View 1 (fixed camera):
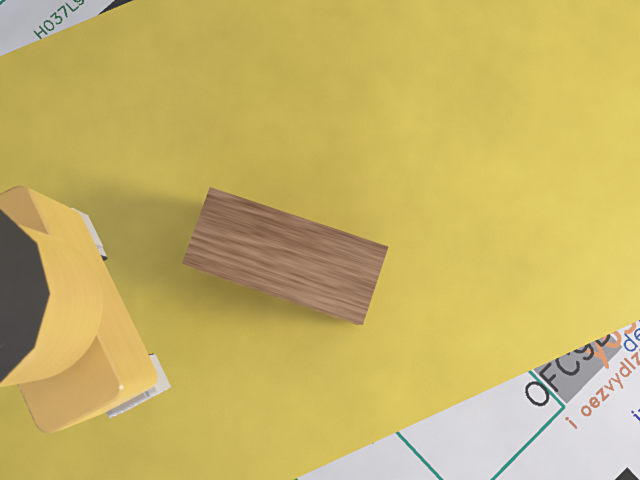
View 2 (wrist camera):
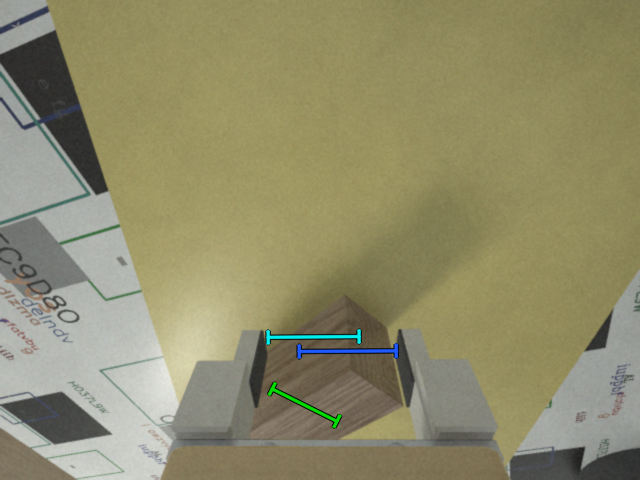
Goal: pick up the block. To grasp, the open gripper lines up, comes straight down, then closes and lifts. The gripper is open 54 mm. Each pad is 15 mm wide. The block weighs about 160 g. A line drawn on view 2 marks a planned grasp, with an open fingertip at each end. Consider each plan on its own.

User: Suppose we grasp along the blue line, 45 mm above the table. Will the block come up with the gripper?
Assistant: No

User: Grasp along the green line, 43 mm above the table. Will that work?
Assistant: Yes.
